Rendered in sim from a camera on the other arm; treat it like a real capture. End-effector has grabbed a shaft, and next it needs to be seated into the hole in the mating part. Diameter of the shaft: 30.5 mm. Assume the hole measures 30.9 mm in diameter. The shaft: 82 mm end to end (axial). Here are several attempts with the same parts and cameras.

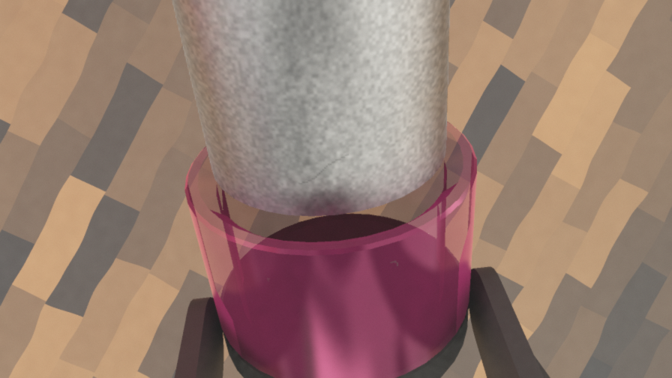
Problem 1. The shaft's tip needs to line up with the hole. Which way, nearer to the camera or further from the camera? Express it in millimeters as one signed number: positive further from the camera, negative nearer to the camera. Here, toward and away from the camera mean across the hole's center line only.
0
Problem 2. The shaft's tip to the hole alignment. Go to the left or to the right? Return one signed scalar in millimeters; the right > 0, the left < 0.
0

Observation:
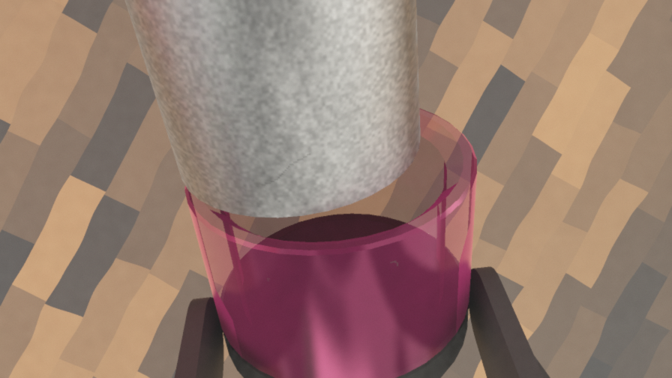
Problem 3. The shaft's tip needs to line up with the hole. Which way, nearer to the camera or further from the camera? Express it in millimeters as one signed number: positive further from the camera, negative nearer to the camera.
1
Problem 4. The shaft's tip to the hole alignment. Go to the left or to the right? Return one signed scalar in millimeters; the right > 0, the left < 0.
4
